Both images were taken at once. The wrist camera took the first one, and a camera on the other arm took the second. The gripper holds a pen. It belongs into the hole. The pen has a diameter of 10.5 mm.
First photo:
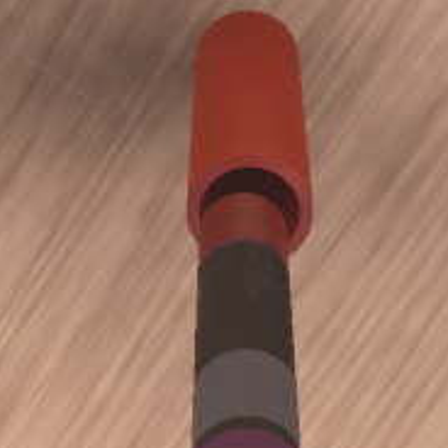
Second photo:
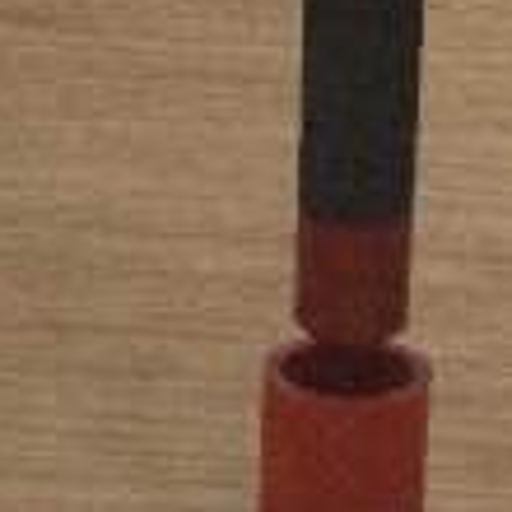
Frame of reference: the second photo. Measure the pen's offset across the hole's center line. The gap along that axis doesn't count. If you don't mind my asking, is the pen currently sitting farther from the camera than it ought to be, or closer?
closer

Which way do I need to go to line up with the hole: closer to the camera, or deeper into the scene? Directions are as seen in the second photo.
Deeper into the scene.

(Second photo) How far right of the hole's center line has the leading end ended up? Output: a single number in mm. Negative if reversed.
0.1

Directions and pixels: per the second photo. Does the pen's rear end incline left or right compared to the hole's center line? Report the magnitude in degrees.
0 degrees
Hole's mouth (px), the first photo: (249, 212)
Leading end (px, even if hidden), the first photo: (242, 228)
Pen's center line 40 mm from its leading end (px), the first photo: (245, 427)
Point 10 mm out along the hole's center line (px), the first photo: (250, 253)
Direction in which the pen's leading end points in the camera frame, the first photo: [-0.03, -0.31, 0.95]
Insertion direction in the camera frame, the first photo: [-0.02, -0.32, 0.95]
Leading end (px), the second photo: (350, 328)
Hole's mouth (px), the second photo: (347, 369)
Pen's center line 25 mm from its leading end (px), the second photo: (361, 64)
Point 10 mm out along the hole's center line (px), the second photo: (352, 268)
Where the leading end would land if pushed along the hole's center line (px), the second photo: (348, 373)
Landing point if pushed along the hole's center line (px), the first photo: (242, 210)
